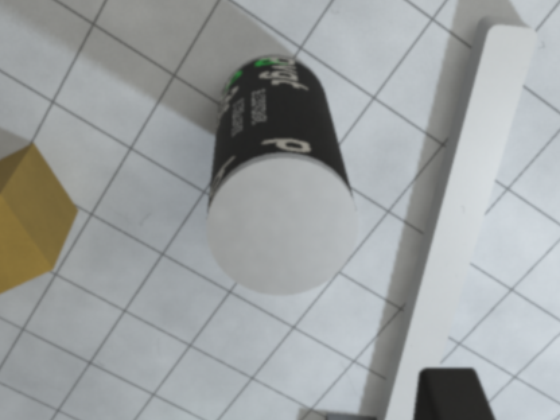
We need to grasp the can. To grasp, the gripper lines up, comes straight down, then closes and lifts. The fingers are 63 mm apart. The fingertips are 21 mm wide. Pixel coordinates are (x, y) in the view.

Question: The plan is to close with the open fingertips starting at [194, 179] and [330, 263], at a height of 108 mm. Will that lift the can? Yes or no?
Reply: Yes
